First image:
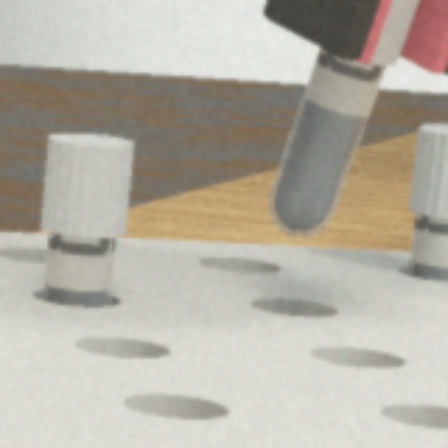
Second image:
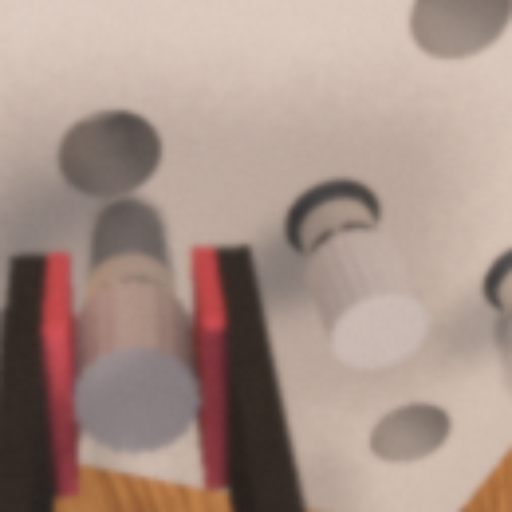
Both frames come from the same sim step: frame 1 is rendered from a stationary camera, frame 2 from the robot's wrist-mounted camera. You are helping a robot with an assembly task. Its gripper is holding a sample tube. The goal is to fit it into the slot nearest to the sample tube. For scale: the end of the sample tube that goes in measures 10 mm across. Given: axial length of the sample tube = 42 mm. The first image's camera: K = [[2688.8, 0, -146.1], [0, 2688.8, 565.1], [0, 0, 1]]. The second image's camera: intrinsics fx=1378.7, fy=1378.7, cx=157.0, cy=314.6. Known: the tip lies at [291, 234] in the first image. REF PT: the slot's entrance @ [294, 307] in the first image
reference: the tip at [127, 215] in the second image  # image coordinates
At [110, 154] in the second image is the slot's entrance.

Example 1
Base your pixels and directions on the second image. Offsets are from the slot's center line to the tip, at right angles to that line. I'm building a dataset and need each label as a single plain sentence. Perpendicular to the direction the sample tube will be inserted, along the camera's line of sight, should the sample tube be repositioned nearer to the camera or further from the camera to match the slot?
It should be repositioned nearer to the camera.
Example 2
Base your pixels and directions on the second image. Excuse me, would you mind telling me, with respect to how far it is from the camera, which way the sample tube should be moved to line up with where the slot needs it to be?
Nearer the camera
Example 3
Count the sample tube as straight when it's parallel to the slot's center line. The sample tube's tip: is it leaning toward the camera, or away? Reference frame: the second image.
away
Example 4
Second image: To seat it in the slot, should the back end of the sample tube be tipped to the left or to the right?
right
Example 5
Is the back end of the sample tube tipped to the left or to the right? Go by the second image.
left
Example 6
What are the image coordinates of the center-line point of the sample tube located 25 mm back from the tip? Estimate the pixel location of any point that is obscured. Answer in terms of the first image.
[346, 75]
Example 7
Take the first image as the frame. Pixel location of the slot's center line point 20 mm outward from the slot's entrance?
[309, 176]
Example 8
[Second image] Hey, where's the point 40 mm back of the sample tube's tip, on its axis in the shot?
[135, 390]
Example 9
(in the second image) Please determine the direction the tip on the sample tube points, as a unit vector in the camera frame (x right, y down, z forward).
[-0.04, -0.49, 0.87]
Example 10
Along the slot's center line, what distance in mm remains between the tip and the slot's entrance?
10.9 mm
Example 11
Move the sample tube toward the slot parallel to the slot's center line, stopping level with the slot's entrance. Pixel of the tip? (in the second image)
[116, 165]
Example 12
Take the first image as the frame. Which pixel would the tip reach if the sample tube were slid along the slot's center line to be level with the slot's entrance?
[283, 305]
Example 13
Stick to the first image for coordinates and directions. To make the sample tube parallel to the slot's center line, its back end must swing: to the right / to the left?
Left
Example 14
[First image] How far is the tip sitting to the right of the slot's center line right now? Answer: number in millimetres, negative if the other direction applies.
-1.8
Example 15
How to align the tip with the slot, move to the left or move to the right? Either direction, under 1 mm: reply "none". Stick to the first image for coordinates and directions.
Right
